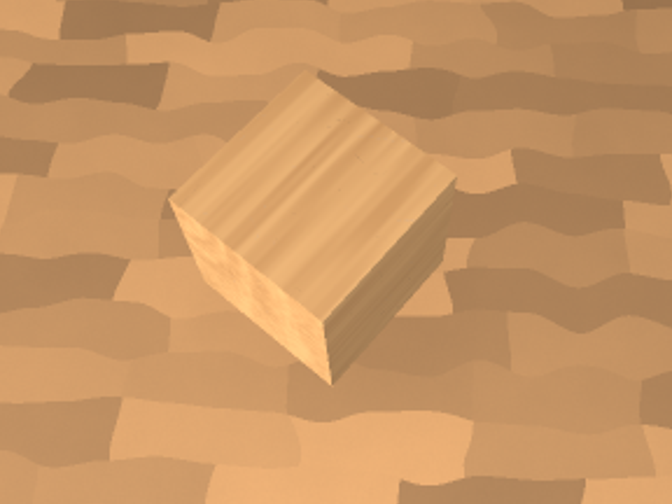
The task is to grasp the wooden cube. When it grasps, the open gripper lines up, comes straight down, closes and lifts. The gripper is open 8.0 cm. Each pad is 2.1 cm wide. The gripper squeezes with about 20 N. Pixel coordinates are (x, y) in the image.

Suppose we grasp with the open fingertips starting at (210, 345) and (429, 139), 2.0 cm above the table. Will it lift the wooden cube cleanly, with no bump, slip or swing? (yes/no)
yes
